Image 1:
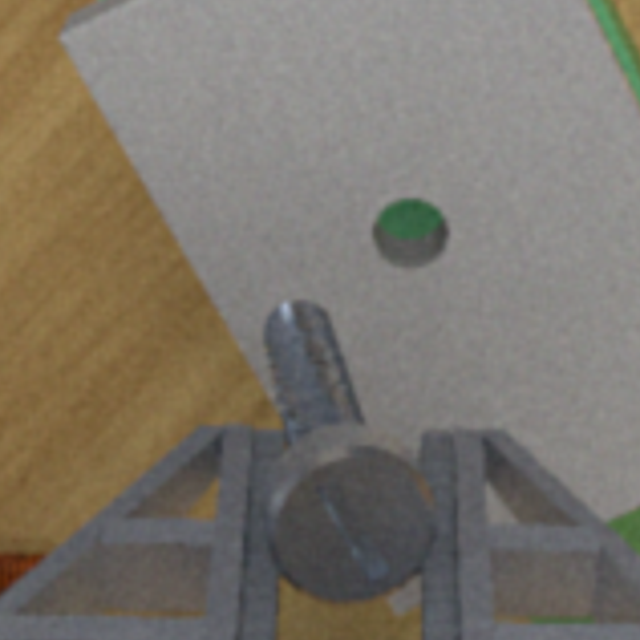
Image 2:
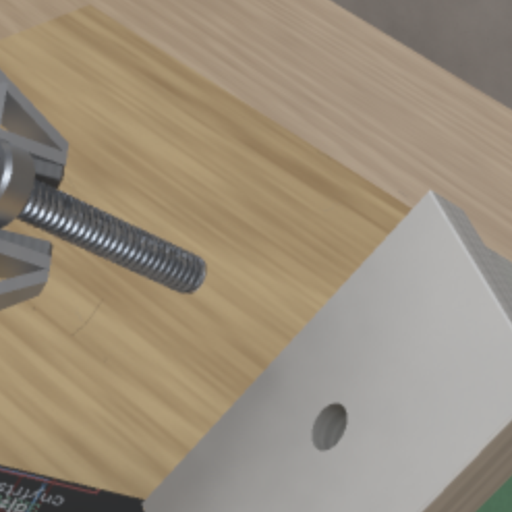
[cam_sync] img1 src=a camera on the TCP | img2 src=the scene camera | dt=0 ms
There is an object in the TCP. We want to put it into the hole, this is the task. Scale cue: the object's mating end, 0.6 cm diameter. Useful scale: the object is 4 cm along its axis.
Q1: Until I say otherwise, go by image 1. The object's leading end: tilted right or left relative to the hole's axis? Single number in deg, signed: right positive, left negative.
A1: -7

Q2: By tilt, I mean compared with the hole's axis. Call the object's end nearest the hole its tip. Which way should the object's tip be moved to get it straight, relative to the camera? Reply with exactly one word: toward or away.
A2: toward

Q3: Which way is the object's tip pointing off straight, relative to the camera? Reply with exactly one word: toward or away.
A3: away

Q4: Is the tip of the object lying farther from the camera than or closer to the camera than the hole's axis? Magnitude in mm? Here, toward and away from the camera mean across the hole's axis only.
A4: Closer, 3.9 mm

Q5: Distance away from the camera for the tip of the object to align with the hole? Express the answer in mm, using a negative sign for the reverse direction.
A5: 3.9

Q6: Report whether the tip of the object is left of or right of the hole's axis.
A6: Left
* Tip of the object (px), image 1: (297, 331)
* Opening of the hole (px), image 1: (410, 233)
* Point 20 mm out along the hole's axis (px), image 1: (414, 316)
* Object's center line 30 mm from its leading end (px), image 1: (336, 470)
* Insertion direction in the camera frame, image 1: [-0.01, -0.31, 0.95]
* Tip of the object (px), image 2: (192, 275)
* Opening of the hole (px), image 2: (329, 426)
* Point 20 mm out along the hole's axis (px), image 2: (231, 378)
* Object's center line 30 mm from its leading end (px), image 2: (36, 203)
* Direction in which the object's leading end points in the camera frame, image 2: [0.62, 0.37, 0.69]
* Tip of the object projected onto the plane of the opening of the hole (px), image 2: (350, 359)
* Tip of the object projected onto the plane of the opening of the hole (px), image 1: (309, 195)

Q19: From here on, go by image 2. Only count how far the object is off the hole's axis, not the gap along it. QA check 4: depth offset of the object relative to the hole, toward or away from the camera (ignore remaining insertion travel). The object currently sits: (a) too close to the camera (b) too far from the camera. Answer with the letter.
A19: b
